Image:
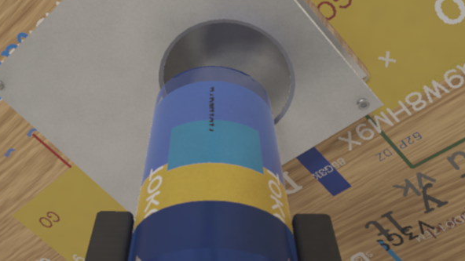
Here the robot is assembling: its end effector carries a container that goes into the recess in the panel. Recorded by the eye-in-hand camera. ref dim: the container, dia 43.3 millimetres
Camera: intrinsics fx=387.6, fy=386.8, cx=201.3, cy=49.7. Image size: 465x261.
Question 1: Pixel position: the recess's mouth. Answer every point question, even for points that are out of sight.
(225, 84)

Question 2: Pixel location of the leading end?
(212, 107)

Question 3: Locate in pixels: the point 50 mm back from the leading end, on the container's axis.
(212, 235)

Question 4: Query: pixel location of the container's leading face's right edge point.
(263, 112)

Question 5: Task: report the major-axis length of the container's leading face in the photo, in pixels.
104 px

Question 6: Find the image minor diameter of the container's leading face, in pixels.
75 px

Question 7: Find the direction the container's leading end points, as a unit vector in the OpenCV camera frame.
[0.02, -0.59, 0.81]

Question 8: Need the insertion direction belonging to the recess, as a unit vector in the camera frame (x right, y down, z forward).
[0.13, -0.38, 0.91]

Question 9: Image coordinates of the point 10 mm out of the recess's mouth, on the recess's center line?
(223, 96)

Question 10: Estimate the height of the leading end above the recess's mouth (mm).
8.7 mm

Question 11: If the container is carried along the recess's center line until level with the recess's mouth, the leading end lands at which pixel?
(215, 96)

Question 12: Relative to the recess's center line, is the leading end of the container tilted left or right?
Left

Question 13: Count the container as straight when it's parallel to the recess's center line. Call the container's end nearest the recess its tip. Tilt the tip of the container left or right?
Right

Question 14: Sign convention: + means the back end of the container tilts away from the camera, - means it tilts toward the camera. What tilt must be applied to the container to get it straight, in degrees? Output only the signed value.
-12

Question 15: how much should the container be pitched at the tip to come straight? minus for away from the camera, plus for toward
-12°

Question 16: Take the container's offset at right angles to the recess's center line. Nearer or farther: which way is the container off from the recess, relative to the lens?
Farther

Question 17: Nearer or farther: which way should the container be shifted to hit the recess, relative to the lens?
Nearer
